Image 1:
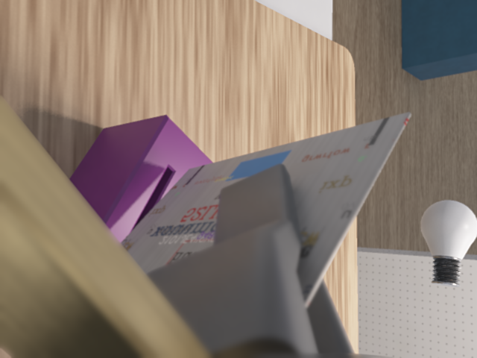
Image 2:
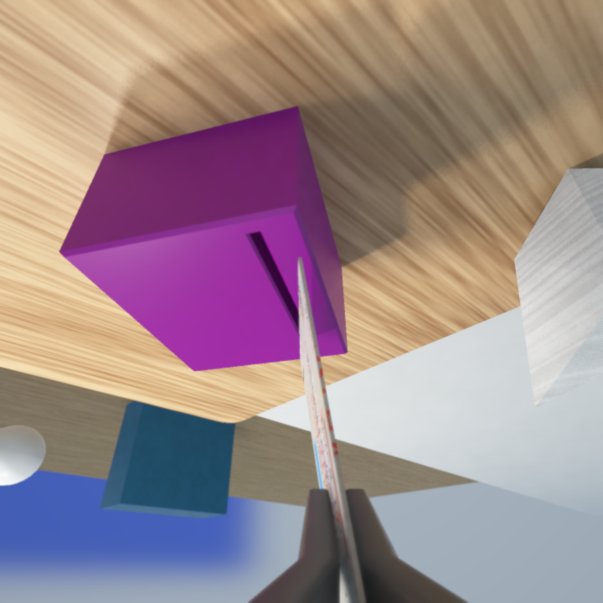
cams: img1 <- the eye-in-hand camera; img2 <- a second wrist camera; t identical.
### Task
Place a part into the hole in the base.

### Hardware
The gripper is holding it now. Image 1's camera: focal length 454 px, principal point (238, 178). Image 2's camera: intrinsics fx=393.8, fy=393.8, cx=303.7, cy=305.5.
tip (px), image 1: (142, 221)
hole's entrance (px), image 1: (135, 234)
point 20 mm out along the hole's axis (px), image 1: (172, 237)
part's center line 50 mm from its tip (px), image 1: (241, 208)
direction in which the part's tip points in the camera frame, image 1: [-0.65, 0.13, 0.75]
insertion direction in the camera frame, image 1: [-0.74, 0.04, 0.68]
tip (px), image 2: (300, 317)
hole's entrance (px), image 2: (285, 296)
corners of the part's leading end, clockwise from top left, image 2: (297, 260), (301, 260), (302, 357), (300, 357)
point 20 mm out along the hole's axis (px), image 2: (284, 354)
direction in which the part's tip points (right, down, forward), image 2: [-0.14, -0.80, 0.58]
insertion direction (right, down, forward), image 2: [0.00, -0.83, 0.56]
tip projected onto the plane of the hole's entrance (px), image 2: (300, 300)
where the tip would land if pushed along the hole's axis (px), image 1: (130, 220)
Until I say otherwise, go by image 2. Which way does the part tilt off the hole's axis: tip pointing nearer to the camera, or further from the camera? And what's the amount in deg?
further, 2°
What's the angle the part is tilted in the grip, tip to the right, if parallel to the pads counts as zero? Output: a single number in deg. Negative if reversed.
-8
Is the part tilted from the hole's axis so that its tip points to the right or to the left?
left
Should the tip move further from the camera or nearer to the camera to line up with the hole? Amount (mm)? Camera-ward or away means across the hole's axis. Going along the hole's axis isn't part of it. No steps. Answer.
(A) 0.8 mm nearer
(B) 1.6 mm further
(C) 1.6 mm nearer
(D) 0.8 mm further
C
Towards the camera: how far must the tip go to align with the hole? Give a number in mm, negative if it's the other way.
1.6
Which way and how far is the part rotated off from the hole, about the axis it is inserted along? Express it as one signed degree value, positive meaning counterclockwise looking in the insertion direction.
-14°
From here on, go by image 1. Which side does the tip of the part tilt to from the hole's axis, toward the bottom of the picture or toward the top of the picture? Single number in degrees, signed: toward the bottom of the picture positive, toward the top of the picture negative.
4
